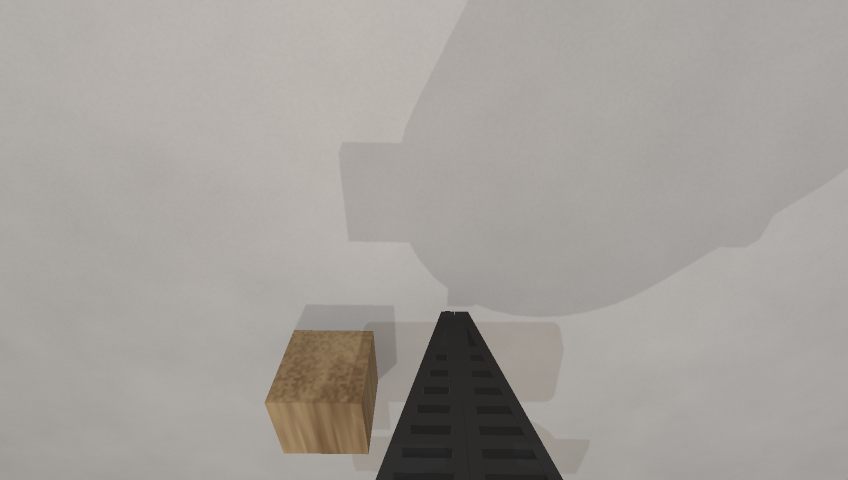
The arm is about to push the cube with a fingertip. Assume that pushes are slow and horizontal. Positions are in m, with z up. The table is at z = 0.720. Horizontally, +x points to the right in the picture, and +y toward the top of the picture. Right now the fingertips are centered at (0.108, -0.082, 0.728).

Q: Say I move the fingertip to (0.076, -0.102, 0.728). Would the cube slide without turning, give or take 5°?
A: No
